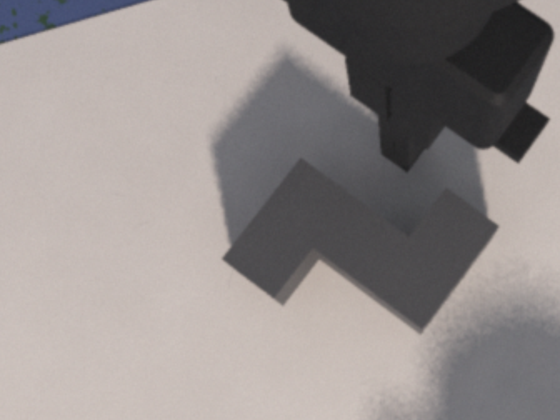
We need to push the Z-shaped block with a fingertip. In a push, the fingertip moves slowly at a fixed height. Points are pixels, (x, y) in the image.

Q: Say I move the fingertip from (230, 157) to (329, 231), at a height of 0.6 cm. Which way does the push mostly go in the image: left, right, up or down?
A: right

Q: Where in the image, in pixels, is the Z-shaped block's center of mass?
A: (362, 248)

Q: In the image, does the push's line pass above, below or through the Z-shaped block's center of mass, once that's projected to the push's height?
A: Through it

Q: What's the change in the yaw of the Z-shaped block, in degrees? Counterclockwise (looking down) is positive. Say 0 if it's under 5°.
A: 0
